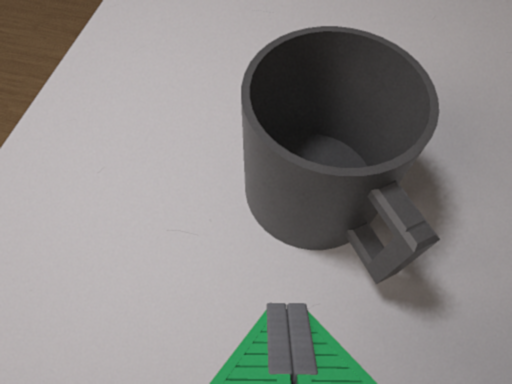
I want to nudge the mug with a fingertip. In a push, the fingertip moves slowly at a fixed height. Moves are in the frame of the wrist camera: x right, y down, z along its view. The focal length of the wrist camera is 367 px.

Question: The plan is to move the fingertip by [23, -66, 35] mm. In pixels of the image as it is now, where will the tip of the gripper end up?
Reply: [334, 135]

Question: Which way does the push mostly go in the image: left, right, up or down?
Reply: up

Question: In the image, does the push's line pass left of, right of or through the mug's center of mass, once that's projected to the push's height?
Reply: Through it

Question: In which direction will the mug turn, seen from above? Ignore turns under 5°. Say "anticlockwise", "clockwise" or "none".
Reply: none

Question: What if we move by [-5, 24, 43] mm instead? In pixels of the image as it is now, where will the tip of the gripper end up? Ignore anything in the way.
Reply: [267, 340]

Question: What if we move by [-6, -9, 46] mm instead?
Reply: [264, 265]

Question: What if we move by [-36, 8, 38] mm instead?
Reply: [193, 309]

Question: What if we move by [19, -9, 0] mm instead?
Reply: [344, 294]

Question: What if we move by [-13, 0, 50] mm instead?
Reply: [248, 284]

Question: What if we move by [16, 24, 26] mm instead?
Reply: [319, 358]

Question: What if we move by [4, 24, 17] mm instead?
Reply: [291, 370]
